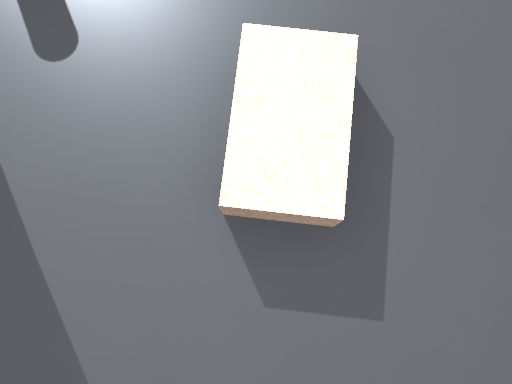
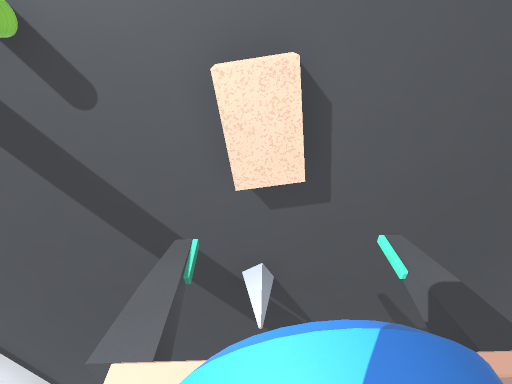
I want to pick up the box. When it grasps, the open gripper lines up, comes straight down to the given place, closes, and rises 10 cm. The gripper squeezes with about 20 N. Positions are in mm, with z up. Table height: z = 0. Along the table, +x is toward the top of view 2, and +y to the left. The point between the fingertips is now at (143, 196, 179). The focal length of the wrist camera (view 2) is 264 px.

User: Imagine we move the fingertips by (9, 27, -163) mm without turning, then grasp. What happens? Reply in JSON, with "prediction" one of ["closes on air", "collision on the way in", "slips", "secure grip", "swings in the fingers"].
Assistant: {"prediction": "collision on the way in"}

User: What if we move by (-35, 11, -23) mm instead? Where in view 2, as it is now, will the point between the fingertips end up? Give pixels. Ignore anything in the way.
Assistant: (260, 258)

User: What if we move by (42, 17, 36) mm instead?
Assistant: (249, 210)

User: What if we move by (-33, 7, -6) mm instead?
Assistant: (269, 279)
